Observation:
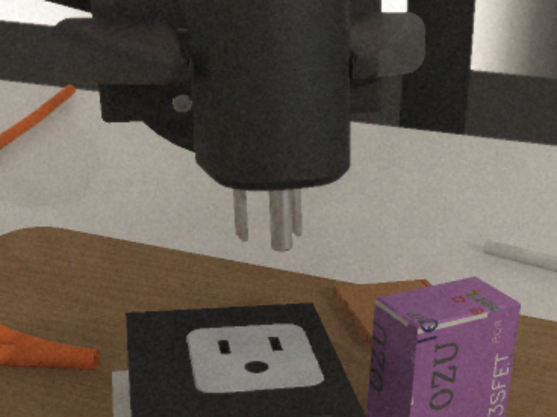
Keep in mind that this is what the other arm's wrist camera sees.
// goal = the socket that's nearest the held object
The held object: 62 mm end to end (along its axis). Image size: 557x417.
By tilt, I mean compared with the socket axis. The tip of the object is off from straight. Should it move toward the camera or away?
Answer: away
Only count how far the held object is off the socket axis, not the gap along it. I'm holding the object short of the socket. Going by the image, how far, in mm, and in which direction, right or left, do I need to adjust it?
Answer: 4.5 mm, left
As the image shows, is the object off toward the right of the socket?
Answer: Yes
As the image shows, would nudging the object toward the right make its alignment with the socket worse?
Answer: Yes
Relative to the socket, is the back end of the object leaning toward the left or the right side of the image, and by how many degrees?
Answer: Toward the left side, 3 degrees
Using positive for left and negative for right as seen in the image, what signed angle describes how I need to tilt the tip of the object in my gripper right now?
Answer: 3°
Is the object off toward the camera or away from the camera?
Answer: toward the camera
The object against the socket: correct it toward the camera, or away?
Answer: away
